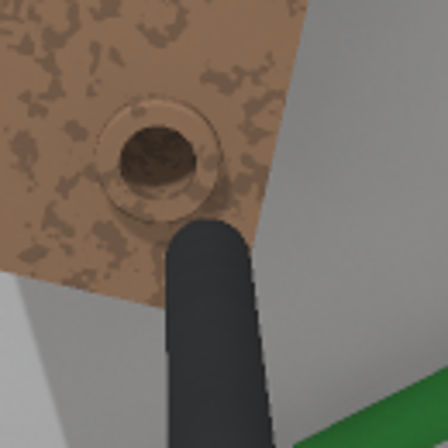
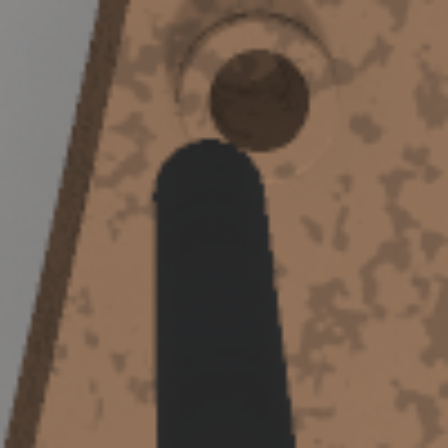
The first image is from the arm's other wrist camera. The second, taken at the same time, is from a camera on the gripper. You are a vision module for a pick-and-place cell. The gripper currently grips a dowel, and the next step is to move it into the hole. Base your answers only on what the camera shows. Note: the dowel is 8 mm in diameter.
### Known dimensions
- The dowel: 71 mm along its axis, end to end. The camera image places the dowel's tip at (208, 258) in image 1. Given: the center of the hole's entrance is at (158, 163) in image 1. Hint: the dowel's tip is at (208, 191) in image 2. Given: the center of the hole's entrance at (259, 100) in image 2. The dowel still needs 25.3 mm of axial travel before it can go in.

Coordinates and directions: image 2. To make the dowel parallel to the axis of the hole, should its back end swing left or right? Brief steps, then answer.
Tip at (208, 191)
30 mm back along its center line: (220, 361)
If it were straight, that would be at (233, 325)
The difference has a component of 12.9 px left
At about 16.23 px/mm, that's 12.9 / 16.23 = 0.8 mm
Its back end leans asin(0.8 / 30) = 2° that way, so its tip points right
Answer: right
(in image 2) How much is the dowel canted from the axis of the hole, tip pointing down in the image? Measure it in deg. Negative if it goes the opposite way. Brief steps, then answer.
Tip at (208, 191)
30 mm back along its center line: (220, 361)
If it were straight, that would be at (233, 325)
The difference has a component of 36.7 px down in the image
At about 16.67 px/mm, that's 36.7 / 16.67 = 2.2 mm
Its back end leans asin(2.2 / 30) = 4° that way, so its tip points up in the image
Answer: -4
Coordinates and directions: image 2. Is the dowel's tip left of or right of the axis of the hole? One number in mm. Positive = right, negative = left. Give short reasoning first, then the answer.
Tip at (208, 191), hole at (259, 100)
Gap along the axis ≈ 25.3 mm
Pushed straight in, it lands at (193, 105)
Its miss has a component of 66.1 px left
Scale that way ≈ 12.34 px/mm
Offset = 66.1 / 12.34 = 5.4 mm
Answer: -5.4
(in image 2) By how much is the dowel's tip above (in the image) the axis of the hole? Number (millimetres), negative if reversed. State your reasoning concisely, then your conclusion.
Tip at (208, 191), hole at (259, 100)
Gap along the axis ≈ 25.3 mm
Pushed straight in, it lands at (193, 105)
Its miss has a component of 4.5 px down in the image
Scale that way ≈ 12.6 px/mm
Offset = 4.5 / 12.6 = 0.4 mm
Answer: -0.4
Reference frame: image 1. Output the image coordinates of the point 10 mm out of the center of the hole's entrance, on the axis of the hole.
(155, 199)
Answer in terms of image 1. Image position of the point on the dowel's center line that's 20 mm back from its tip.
(213, 337)
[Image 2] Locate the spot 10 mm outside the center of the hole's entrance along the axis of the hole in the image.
(268, 132)
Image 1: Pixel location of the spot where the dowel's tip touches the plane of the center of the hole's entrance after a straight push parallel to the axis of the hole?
(208, 161)
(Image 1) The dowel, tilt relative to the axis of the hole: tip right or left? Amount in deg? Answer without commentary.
1° left
